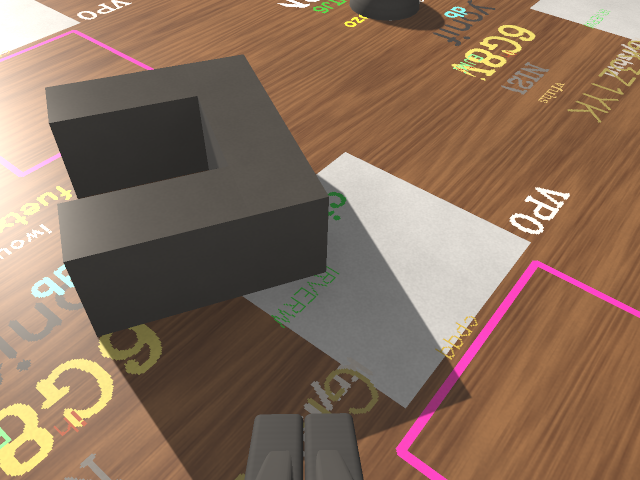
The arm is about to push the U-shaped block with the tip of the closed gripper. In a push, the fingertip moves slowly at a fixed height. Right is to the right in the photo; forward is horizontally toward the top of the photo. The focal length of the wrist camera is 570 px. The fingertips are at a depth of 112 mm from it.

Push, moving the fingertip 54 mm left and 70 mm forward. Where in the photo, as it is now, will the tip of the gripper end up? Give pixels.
[116, 195]

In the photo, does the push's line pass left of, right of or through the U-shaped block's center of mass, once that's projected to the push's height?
Left of it

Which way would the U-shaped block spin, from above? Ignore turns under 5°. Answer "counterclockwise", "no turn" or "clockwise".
clockwise
